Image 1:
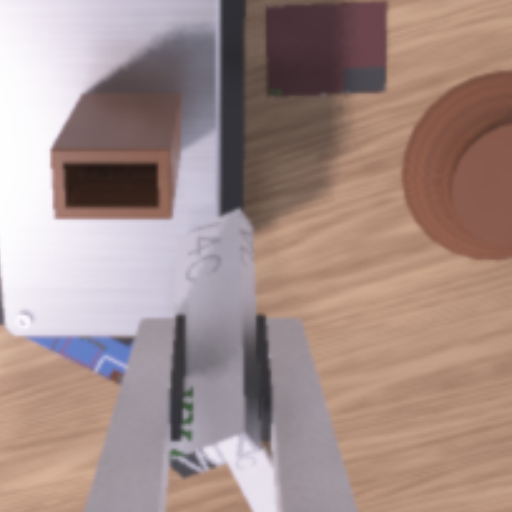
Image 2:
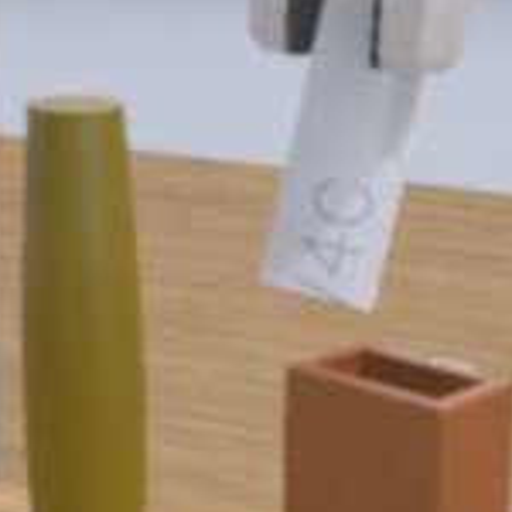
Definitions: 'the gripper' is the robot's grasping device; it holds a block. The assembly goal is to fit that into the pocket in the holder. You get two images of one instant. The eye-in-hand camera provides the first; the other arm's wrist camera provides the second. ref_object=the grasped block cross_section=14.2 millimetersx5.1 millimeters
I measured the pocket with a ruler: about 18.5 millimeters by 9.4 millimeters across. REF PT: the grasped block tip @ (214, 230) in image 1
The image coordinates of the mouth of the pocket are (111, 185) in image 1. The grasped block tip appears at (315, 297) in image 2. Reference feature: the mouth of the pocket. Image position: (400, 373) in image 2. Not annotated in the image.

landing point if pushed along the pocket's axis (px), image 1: (214, 224)
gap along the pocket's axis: 4 mm
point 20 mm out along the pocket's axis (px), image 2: (406, 206)
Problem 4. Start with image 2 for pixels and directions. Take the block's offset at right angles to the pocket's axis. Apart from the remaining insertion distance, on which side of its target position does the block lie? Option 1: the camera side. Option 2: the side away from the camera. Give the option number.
2
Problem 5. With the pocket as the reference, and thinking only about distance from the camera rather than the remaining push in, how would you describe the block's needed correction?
Closer to the camera
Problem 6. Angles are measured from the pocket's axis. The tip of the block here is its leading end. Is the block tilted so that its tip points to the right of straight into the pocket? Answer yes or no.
no
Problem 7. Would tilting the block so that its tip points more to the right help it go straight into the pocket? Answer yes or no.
yes
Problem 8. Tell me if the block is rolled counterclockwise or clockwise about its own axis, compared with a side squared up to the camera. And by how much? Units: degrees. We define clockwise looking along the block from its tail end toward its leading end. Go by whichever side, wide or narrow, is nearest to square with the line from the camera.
7° clockwise
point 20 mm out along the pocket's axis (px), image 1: (99, 222)
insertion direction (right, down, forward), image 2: [-0.04, 0.92, 0.39]
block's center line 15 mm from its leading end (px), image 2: (343, 180)
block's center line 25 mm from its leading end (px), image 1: (214, 325)
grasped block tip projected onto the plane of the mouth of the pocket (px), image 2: (315, 324)
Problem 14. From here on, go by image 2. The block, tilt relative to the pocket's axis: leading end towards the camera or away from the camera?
towards
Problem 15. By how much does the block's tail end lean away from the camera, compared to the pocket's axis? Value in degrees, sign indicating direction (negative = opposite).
16
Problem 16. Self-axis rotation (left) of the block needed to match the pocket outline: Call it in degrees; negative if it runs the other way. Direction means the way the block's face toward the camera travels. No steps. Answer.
31
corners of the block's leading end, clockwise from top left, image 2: (258, 283), (264, 284), (371, 311), (367, 310)
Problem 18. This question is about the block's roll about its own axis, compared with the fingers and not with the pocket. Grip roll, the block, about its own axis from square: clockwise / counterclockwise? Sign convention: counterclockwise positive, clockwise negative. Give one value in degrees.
31
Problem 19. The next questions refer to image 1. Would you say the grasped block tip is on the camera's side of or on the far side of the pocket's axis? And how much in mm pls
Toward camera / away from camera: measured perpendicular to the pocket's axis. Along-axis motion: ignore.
5 mm to the far side
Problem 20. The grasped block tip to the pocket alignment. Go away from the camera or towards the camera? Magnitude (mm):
5 mm towards
